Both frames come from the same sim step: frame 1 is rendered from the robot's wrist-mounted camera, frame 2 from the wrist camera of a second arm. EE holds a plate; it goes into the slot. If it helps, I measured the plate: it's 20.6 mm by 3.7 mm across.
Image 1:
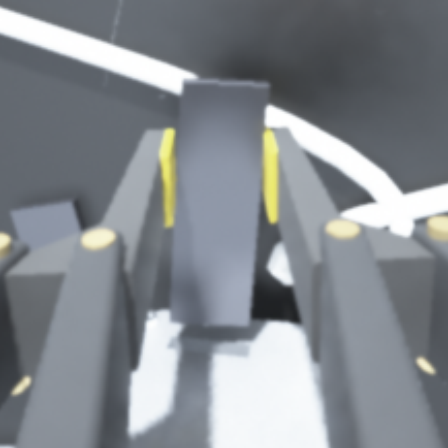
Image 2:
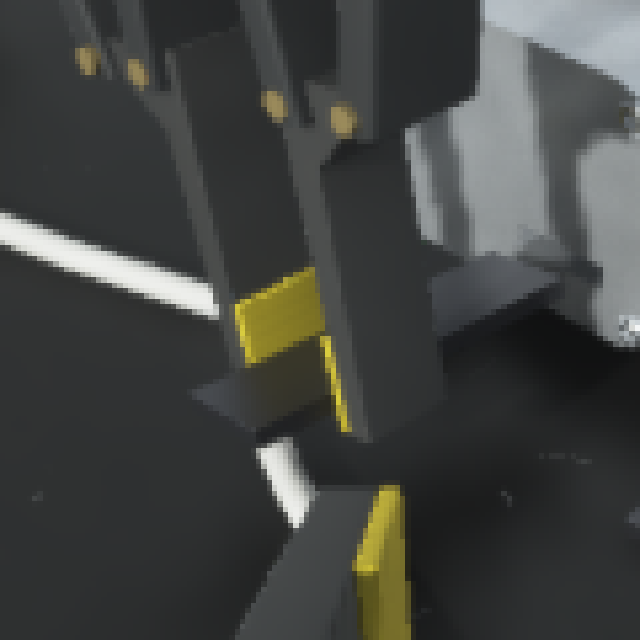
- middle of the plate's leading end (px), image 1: (209, 320)
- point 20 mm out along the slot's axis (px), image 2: (479, 297)
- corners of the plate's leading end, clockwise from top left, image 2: (492, 250), (563, 276), (566, 295), (495, 268)

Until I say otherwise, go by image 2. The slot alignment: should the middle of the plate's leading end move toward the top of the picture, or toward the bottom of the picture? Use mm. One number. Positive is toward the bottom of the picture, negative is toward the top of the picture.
0
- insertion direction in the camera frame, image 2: [0.69, -0.41, 0.59]
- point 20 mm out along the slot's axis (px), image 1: (209, 280)

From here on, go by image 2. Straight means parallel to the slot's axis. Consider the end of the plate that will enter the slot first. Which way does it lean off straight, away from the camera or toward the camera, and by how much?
Toward the camera, 2.9°

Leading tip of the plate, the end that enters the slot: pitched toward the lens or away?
Toward the lens
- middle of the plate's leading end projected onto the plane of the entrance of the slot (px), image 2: (559, 256)
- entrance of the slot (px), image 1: (208, 346)
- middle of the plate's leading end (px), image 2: (528, 272)
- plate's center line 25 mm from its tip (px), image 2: (419, 325)
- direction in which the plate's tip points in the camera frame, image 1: [-0.07, 0.97, 0.24]

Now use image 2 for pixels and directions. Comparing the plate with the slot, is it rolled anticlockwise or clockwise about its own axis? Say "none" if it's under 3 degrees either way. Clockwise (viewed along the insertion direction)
anticlockwise
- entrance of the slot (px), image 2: (559, 256)

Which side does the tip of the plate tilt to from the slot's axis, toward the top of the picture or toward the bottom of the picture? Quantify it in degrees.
1.1 degrees down
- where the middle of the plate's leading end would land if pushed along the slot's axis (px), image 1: (208, 346)
